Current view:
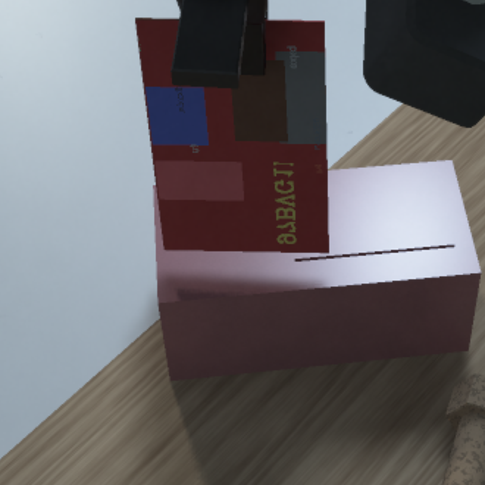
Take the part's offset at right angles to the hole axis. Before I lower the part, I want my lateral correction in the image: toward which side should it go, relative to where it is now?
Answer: The right.
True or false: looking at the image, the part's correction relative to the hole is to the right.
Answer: True
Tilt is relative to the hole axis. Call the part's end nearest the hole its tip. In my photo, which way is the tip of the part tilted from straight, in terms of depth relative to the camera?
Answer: Toward the camera
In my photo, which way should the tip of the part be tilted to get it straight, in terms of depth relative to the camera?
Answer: Away from the camera
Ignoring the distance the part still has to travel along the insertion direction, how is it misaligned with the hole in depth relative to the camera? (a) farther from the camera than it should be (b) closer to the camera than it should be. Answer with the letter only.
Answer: b
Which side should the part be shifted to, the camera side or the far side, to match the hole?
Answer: The far side, 4.9 mm.
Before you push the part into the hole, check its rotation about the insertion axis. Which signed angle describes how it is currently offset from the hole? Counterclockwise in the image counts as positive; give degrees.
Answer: -10°
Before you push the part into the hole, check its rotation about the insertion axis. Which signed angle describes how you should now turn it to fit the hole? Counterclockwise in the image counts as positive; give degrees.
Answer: +10°
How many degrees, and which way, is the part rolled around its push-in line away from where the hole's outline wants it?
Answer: 10° clockwise.
